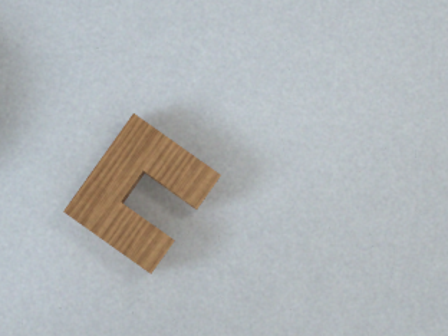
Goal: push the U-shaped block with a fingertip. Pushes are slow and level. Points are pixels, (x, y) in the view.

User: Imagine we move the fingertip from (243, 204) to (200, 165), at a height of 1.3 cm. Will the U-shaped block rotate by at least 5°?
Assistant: Yes
